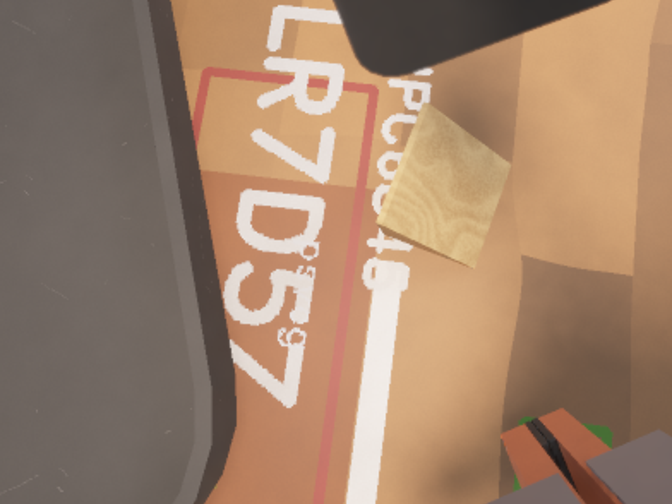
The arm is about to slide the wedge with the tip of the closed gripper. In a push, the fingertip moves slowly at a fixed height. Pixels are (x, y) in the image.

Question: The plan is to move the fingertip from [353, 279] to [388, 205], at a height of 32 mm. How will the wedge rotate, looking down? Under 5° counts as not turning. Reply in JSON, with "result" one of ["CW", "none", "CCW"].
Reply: {"result": "CW"}

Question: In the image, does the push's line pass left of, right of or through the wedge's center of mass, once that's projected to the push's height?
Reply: Left of it

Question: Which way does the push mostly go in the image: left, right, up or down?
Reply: up
